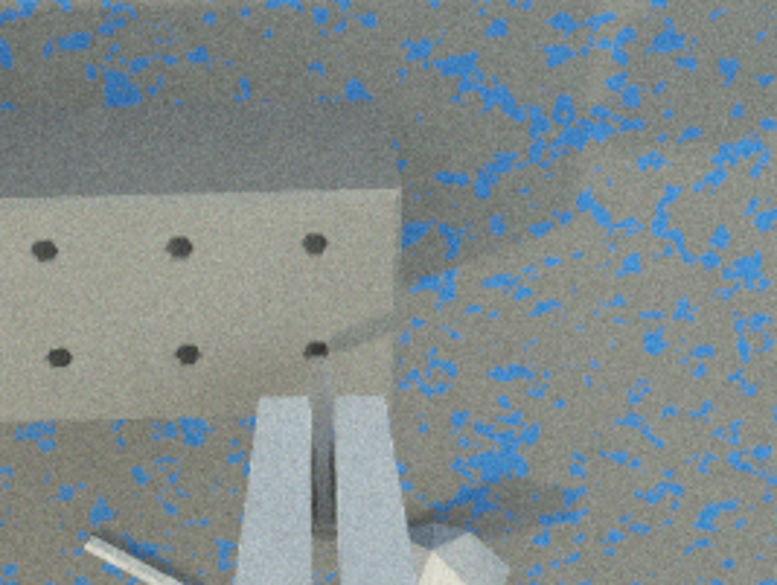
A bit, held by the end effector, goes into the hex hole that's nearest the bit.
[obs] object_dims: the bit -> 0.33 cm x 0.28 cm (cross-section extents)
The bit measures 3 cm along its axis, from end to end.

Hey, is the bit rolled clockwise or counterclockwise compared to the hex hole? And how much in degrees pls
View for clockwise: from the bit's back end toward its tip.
Hard to tell from this view: probably between 30° clockwise and 6° counterclockwise. A closer look or another angle would help.
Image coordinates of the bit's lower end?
[317, 363]
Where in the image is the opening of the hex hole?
[317, 352]
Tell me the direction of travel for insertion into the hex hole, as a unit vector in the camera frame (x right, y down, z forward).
[-0.01, -0.39, 0.92]
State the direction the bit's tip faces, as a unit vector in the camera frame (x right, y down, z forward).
[-0.01, -0.39, 0.92]
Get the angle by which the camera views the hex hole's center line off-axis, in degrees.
37°
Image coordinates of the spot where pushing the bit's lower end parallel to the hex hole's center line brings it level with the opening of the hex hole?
[317, 352]
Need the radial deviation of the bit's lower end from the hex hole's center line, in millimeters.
0.1 mm
